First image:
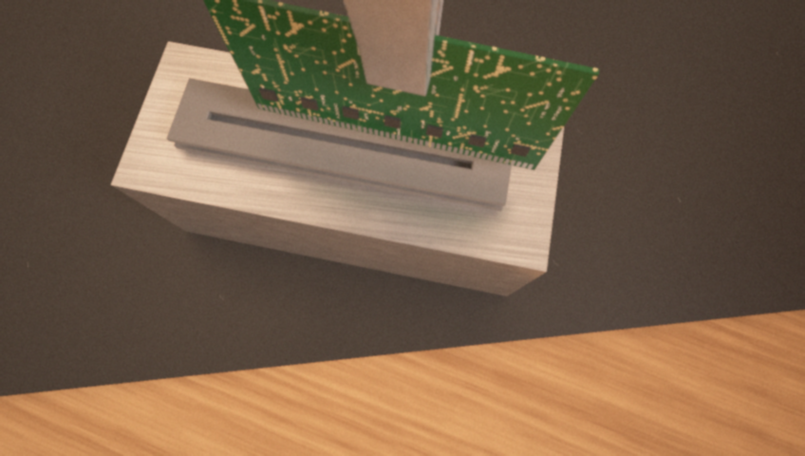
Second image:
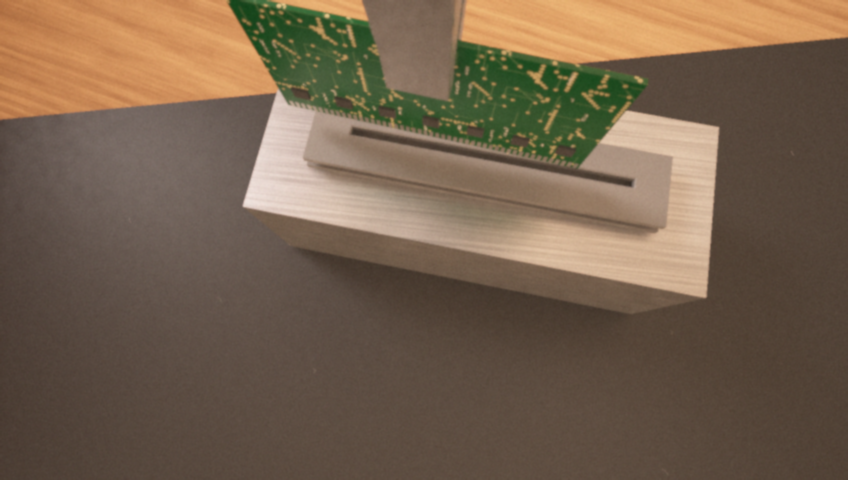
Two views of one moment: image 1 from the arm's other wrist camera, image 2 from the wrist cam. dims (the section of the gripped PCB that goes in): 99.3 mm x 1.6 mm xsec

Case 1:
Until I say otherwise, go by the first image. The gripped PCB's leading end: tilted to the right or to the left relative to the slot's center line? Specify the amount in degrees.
1 degree left
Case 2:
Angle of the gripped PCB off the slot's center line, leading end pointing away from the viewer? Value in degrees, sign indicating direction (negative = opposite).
-1
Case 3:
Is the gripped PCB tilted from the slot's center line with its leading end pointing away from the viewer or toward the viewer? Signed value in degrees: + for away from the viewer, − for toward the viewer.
-1
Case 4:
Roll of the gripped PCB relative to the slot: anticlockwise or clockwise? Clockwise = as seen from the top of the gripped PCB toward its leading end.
Clockwise
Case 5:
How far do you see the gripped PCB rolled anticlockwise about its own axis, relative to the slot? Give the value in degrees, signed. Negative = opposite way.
-2
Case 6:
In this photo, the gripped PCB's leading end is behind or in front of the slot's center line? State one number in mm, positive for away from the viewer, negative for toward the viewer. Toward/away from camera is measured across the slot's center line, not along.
-7.1
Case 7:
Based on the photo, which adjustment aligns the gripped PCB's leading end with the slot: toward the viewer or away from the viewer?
Away
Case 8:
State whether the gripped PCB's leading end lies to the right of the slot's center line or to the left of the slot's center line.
Right
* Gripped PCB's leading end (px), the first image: (394, 137)
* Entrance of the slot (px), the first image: (338, 139)
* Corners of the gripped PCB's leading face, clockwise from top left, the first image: (267, 107), (527, 164), (526, 169), (265, 110)
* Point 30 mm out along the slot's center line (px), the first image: (326, 95)
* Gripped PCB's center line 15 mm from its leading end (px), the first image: (394, 114)
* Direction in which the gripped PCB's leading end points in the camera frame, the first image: [-0.01, 0.30, 0.95]
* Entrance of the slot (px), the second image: (490, 156)
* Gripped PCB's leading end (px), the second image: (430, 134)
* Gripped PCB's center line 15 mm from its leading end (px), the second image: (430, 114)
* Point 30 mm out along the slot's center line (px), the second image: (503, 115)
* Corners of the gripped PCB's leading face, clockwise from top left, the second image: (297, 102), (570, 162), (569, 167), (295, 107)
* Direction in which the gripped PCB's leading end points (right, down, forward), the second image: [0.01, 0.20, 0.98]
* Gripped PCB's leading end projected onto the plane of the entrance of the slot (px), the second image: (430, 146)
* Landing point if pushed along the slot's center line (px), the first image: (394, 149)
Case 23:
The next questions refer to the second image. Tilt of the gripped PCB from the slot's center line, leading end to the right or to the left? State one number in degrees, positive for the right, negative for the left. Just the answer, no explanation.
0
